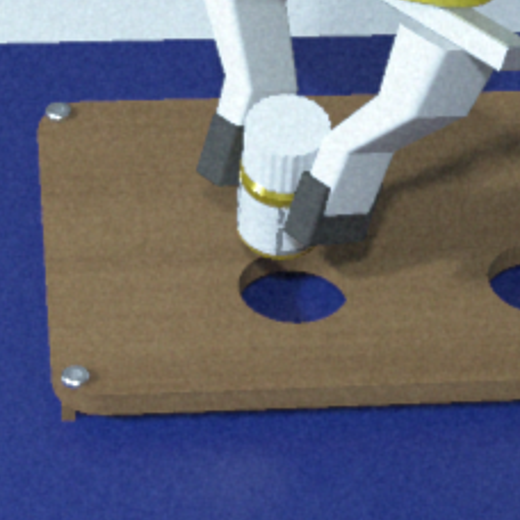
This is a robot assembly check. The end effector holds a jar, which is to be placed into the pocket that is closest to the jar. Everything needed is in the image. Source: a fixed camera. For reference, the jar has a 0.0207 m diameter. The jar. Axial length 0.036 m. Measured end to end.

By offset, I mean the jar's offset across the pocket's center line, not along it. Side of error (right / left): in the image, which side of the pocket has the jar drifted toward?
Left
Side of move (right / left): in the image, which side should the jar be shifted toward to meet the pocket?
Right
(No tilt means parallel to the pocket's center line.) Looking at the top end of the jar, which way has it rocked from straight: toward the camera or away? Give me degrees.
Toward the camera, 8°
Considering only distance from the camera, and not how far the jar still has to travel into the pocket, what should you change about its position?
Move it closer to the camera
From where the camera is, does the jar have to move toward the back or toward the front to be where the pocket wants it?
front
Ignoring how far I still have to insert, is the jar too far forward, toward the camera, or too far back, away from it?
It's too far back.
